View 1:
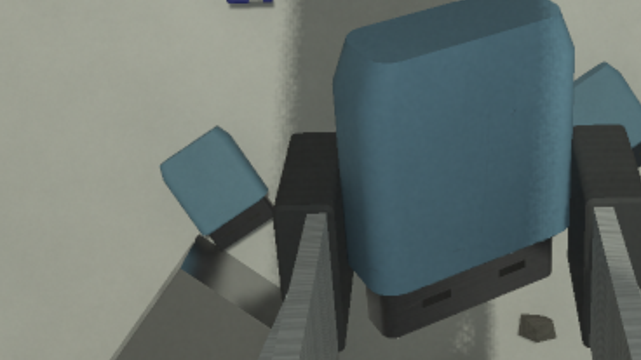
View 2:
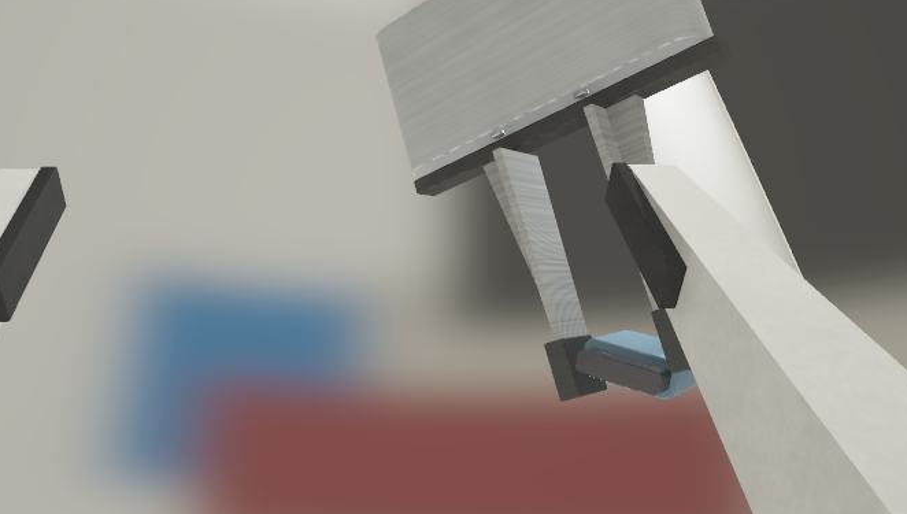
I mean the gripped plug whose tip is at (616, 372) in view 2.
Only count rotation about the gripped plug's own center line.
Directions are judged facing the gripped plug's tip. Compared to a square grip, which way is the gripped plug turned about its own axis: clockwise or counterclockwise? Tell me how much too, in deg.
30° clockwise
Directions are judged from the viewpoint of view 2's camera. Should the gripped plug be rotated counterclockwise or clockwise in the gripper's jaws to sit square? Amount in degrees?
30° counterclockwise
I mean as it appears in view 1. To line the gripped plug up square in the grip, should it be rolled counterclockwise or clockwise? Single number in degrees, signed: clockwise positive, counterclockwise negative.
30
